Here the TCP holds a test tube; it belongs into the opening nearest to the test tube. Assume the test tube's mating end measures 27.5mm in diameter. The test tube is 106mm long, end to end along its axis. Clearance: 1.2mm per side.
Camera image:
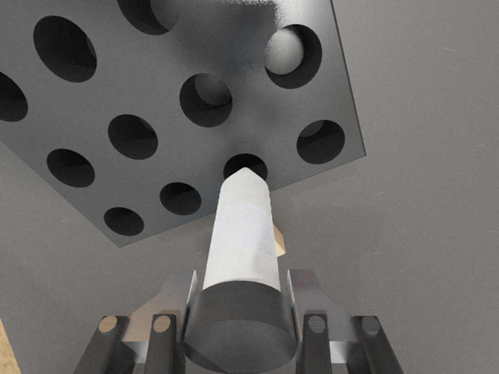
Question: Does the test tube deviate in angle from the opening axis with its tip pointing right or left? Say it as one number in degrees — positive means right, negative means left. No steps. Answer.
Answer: 0
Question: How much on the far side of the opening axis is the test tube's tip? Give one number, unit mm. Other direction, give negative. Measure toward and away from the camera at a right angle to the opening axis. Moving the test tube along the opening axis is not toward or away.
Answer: -2.6
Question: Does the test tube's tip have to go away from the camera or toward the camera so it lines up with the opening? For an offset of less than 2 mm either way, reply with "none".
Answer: Away
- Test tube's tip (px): [245, 172]
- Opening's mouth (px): [245, 173]
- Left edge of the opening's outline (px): [223, 172]
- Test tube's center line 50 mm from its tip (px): [243, 222]
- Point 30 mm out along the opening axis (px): [244, 200]
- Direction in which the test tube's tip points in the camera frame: [0.00, -0.54, 0.84]
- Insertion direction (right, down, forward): [0.00, -0.56, 0.83]
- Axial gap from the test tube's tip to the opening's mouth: 2.8 mm
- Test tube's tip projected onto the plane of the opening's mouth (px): [245, 170]
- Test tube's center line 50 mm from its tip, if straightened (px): [244, 224]
